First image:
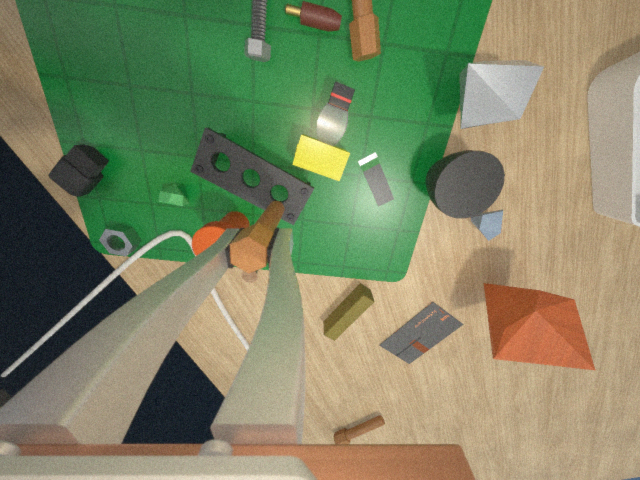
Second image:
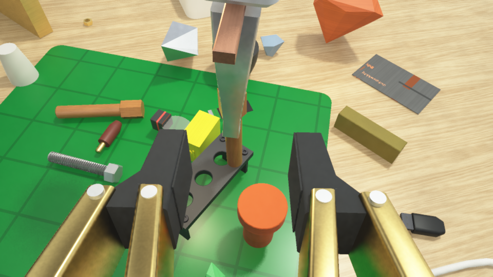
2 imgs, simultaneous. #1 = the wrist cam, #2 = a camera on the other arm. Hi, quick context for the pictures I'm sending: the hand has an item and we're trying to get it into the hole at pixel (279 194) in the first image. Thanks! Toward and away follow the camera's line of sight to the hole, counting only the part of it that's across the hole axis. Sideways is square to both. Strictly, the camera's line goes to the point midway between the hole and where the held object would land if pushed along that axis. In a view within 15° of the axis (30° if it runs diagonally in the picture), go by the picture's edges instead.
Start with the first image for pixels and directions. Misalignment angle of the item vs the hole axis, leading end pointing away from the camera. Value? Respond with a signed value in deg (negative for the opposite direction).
2
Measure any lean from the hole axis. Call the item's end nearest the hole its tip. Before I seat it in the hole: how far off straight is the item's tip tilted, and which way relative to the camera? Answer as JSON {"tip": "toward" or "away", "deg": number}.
{"tip": "away", "deg": 2}
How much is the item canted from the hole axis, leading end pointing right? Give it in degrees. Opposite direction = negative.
1
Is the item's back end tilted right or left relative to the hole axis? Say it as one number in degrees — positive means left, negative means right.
1
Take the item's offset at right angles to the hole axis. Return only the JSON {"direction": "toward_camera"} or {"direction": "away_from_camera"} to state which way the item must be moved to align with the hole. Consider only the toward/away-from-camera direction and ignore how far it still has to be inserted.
{"direction": "toward_camera"}
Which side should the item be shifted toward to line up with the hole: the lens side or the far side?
the lens side
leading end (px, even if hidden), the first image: (276, 208)
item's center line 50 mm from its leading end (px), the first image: (263, 230)
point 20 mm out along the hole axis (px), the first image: (274, 201)
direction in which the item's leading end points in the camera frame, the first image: [0.00, -0.39, 0.92]
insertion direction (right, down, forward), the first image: [0.00, -0.42, 0.91]
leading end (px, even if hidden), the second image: (234, 161)
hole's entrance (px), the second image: (221, 158)
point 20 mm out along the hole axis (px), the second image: (221, 144)
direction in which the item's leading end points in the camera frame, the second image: [-0.01, 0.60, 0.80]
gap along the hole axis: 1 mm
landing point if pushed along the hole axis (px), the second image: (234, 162)
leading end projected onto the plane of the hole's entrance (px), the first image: (276, 208)
